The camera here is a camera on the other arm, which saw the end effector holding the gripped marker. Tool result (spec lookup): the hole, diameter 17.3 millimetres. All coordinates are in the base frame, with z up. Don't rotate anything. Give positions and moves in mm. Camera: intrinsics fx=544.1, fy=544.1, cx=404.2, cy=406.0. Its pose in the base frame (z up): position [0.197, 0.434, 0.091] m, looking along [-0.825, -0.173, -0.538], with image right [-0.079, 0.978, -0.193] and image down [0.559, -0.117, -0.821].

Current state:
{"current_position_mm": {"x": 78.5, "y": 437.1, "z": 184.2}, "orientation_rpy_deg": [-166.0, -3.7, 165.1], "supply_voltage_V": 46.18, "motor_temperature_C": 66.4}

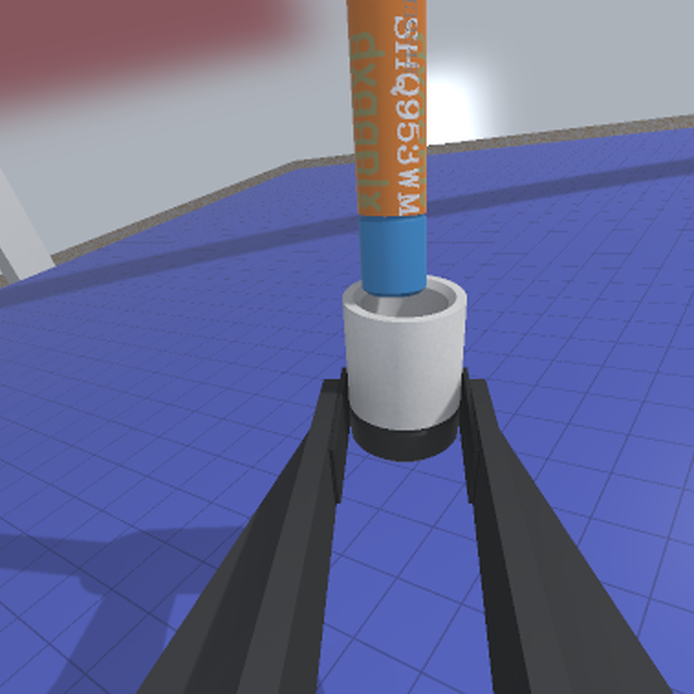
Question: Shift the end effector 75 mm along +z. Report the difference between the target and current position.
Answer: {"x": 0.0, "y": 0.0, "z": 75.0}
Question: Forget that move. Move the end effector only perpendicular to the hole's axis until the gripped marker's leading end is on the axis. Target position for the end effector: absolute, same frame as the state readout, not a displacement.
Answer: {"x": 78.3, "y": 439.0, "z": 183.8}
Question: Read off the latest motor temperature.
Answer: 66.4 C
